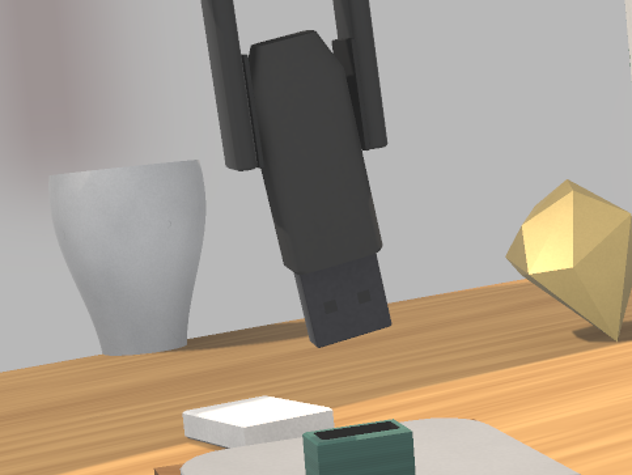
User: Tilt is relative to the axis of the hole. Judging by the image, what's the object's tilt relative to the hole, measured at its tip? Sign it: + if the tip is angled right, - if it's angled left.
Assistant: 8°
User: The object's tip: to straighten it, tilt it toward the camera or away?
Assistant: Toward, by 7°.
